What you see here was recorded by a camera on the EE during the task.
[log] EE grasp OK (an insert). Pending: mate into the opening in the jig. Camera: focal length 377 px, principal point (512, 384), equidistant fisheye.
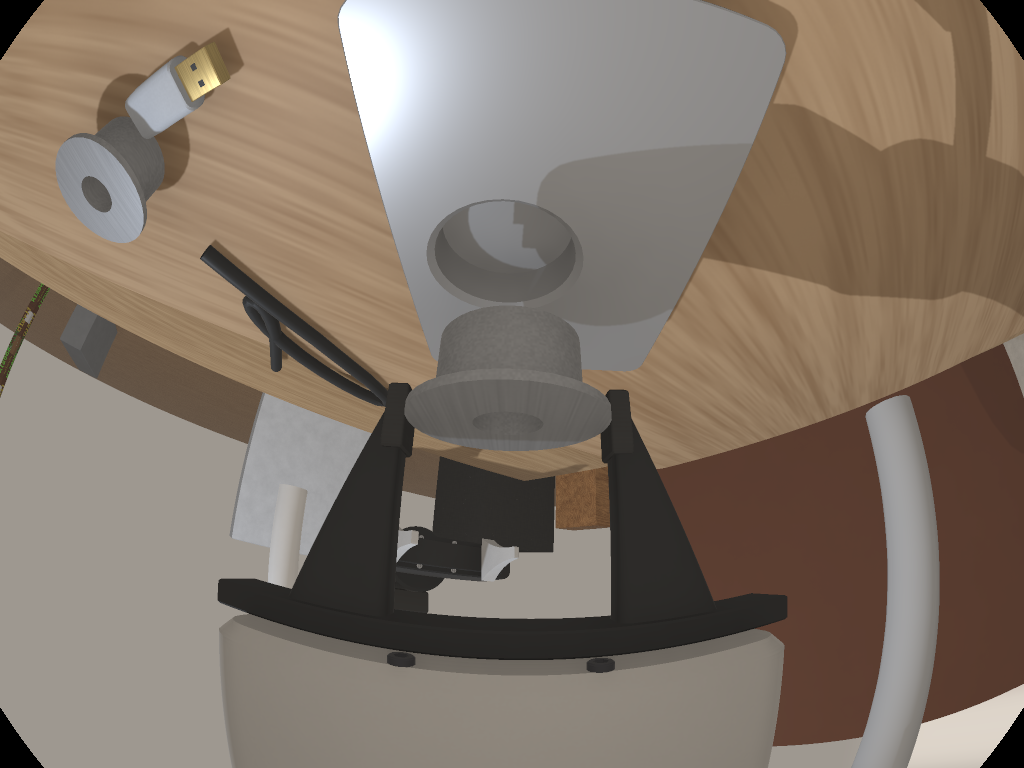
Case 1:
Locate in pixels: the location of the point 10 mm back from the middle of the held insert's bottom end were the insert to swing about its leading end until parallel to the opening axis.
(508, 384)
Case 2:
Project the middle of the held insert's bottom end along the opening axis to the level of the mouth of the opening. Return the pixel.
(513, 287)
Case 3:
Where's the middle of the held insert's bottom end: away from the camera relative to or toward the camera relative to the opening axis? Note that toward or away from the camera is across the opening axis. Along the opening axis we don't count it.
away
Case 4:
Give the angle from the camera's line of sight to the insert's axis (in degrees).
59.3 degrees
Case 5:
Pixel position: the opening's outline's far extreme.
(502, 307)
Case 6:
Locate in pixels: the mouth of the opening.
(504, 263)
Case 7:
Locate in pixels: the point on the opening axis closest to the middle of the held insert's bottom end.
(499, 324)
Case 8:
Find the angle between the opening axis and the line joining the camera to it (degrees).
44.7 degrees
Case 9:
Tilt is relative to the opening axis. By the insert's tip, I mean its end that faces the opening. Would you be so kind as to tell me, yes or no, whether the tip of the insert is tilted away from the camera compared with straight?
No
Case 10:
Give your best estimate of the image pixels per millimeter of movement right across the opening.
4.0
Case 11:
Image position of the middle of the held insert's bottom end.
(510, 347)
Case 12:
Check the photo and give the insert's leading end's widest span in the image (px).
139 px
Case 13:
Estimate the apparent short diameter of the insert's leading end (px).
72 px
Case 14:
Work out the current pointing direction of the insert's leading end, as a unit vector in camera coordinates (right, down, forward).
[0.02, -0.90, 0.43]
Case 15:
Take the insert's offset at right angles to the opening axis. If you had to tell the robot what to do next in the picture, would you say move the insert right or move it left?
I'd say move it left.
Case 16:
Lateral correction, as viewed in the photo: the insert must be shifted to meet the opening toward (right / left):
Left
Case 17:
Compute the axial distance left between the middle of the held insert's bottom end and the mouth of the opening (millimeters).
19.4 mm
